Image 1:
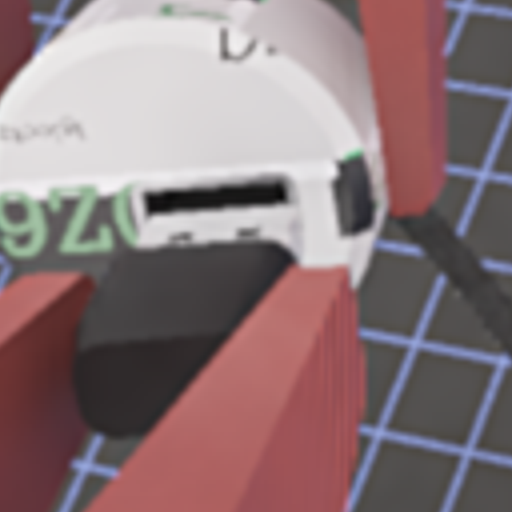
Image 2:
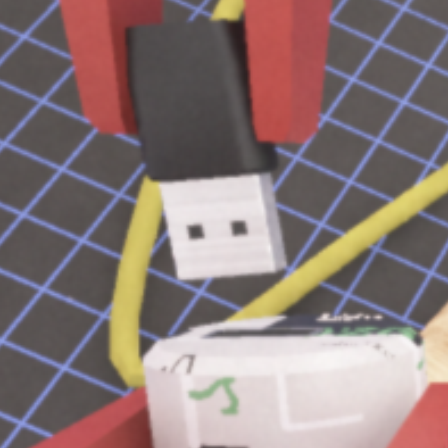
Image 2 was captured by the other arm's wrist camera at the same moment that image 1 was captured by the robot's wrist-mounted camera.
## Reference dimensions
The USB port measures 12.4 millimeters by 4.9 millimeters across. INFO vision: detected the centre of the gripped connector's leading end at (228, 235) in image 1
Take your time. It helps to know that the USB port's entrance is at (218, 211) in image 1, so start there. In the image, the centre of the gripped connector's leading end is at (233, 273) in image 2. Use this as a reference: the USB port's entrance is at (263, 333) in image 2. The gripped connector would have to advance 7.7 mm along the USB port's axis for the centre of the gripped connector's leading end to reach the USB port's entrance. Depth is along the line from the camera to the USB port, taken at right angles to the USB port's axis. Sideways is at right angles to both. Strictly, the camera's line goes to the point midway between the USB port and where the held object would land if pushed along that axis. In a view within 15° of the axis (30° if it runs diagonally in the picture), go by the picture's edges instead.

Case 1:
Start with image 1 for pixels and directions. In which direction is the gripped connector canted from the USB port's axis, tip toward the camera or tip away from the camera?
Away
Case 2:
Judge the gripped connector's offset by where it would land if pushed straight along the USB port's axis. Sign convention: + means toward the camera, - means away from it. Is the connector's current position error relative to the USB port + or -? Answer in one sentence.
The error is +.
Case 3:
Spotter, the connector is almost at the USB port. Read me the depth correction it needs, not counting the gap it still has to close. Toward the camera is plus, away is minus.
-2 mm
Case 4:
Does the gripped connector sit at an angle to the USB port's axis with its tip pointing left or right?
Left
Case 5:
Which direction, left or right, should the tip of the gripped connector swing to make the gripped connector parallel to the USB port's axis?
Right
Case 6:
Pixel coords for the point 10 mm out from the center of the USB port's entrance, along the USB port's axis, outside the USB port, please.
(192, 256)
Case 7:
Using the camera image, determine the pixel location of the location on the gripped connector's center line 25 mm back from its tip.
(181, 358)
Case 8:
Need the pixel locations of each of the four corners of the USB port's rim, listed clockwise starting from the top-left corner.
(139, 190), (285, 180), (294, 231), (151, 242)
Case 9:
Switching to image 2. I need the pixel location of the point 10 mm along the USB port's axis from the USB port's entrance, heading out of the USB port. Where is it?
(255, 254)
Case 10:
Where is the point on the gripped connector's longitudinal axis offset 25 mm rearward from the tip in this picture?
(193, 65)
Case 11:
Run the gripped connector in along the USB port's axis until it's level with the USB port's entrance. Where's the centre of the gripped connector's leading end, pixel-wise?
(240, 334)
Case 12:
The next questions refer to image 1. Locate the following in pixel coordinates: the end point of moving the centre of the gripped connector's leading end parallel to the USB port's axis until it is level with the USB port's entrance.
(246, 201)
